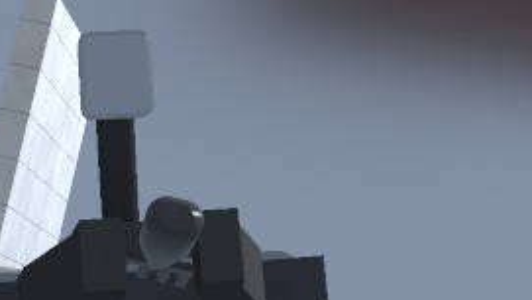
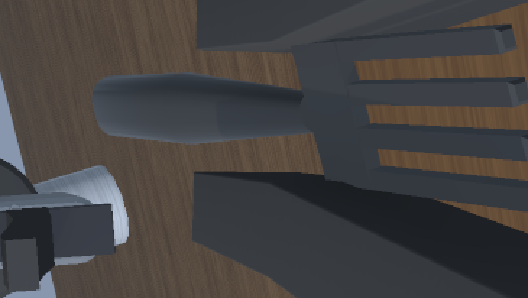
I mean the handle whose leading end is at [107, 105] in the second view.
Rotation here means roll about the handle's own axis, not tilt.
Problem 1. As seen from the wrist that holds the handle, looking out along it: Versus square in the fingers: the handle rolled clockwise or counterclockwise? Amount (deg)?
counterclockwise, 17°
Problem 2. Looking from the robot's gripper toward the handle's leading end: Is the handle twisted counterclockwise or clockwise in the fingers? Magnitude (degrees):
counterclockwise, 17°
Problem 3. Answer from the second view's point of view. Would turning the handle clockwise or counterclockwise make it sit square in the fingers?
clockwise
